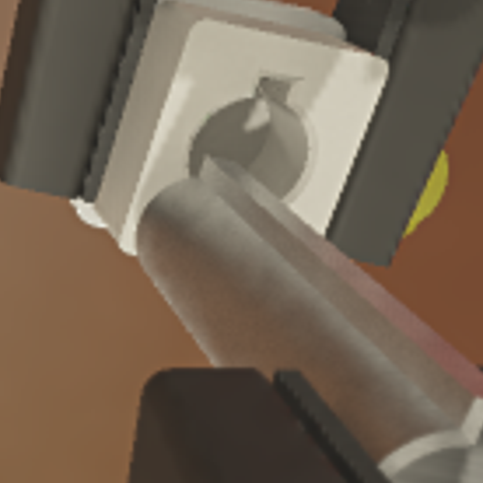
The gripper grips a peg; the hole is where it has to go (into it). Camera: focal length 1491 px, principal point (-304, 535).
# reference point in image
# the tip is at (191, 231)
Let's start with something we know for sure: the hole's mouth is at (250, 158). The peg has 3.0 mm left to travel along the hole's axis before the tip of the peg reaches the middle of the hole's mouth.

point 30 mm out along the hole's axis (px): (357, 244)
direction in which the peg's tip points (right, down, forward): [0.06, -0.45, 0.89]
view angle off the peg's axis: 21°
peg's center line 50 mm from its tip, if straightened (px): (376, 433)
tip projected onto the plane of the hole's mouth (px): (184, 223)
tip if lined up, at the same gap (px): (258, 165)
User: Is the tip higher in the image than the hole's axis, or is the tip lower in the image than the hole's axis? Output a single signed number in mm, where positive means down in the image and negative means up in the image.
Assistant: 6.3
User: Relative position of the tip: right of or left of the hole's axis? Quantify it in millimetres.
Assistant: left, 5.2 mm
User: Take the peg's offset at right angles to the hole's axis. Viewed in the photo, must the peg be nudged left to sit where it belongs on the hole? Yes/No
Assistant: No
